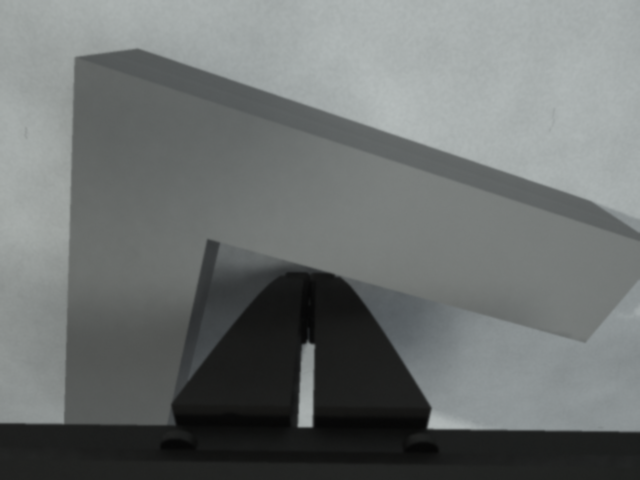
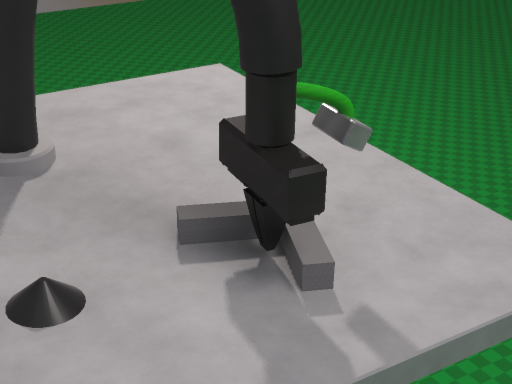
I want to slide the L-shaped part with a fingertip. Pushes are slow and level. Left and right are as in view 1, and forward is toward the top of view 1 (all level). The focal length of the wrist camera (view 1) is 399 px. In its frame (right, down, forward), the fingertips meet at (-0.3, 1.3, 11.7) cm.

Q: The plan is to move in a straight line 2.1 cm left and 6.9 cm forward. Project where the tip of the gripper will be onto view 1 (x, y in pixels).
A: (205, 10)

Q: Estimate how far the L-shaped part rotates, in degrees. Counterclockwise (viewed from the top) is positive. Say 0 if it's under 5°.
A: 17

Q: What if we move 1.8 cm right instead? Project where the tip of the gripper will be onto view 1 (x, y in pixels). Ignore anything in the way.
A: (371, 283)

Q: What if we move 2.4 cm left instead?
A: (226, 283)

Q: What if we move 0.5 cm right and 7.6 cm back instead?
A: (325, 448)
